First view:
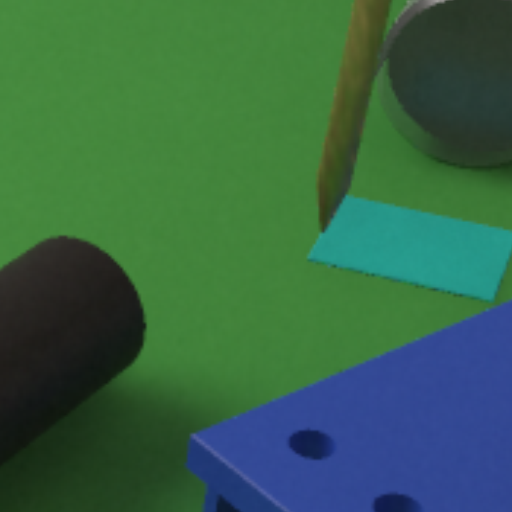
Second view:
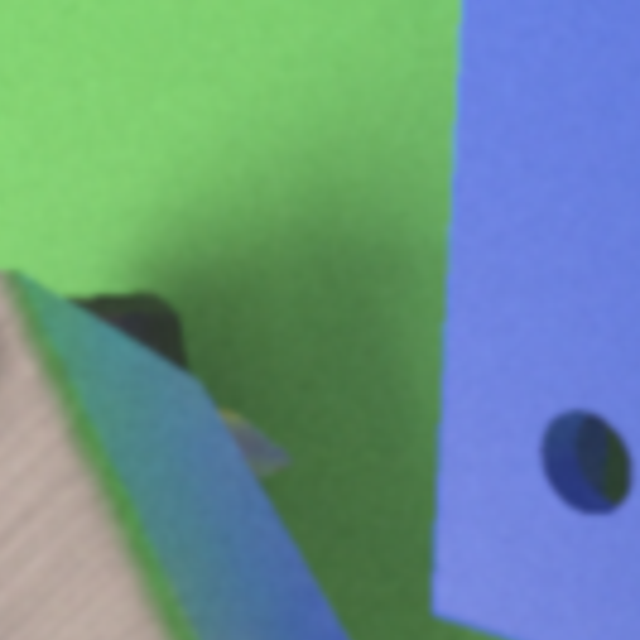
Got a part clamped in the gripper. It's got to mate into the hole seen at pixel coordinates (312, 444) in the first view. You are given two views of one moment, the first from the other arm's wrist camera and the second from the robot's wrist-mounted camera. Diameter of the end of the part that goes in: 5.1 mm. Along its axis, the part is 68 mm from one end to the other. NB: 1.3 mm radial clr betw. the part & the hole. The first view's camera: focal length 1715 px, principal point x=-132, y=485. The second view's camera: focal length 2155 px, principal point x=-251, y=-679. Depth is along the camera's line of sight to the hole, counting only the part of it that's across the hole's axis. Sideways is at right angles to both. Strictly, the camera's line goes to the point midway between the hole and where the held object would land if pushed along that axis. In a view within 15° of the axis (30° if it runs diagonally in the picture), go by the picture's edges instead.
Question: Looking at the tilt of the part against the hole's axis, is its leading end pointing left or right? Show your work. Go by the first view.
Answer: Leading end at x=322, y=231
30 mm back along its center line: x=364, y=40
If it were straight, that would be at x=356, y=49
The difference has a component of 6.0 px right
At about 7.2 px/mm, that's 6.0 / 7.2 = 0.8 mm
Its rear end leans asin(0.8 / 30) = 2° that way, so its leading end points left
So: left
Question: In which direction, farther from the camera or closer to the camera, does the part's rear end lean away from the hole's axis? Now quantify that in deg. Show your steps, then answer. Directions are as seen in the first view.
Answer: If it were straight, the part would be seen about 60° from end-on
It's seen about 67° from end-on
Its rear end leans 67 - 60 = 7° farther from the camera, so its leading end points closer to the camera
So: 7° farther
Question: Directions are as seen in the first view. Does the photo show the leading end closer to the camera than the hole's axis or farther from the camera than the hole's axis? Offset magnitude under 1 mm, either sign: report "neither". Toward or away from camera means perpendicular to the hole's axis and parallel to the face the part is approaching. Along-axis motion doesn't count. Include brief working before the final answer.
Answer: The first view: leading end at x=322, y=231, hole at x=312, y=444
The second view: leading end at x=286, y=460, hole at x=586, y=462
Let g be the gap along the axis, d the offset away from the first view's camera, and s the offset to the right in the first view
s ≈ -4.6 mm
In the first view it looks 32.6 mm out along the axis: 0.8 g + 0.61 d + 0.01 s = 32.6
In the second view it looks -3.4 mm across the axis (down is positive): -0.95 d - 0.32 s = -3.4
Solving: g = 36.9 mm, d = 5.1 mm
So: farther
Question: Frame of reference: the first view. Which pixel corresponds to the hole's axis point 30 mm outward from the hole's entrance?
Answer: x=342, y=291
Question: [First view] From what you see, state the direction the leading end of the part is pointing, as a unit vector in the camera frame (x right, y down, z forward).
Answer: [-0.05, 0.84, 0.55]
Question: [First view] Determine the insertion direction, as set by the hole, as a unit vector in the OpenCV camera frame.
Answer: [0.01, 0.77, 0.64]
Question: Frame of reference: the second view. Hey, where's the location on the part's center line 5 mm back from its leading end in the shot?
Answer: x=248, y=455
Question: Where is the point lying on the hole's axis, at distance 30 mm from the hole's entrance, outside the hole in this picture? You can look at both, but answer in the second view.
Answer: x=417, y=491
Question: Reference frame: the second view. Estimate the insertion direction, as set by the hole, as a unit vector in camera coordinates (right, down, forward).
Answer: [0.68, 0.29, 0.68]
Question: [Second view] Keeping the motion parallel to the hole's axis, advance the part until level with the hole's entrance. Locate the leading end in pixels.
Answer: x=507, y=429
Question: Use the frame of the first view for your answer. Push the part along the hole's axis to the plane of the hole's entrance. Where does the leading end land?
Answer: x=287, y=421
